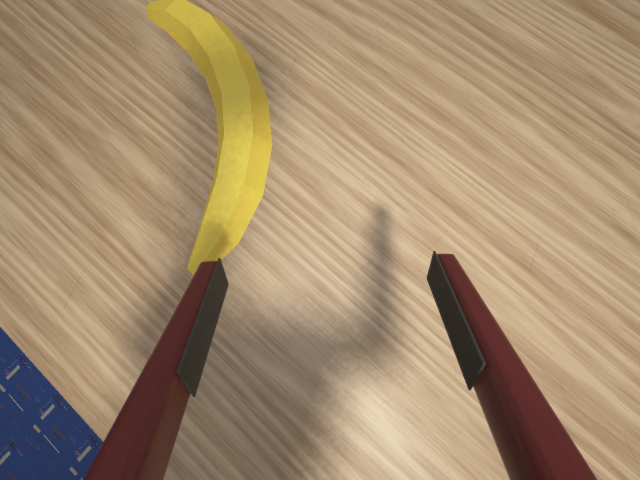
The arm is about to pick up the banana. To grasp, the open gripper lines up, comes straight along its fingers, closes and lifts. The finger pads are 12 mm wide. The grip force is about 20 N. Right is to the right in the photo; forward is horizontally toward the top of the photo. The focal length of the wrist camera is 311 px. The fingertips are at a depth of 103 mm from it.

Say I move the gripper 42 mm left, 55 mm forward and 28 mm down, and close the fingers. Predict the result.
It slips out as the fingers close.

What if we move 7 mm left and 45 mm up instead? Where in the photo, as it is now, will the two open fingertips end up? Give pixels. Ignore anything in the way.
(110, 249) and (468, 237)

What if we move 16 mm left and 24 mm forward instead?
(184, 204) and (379, 197)

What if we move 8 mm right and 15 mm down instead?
(257, 274) and (437, 269)
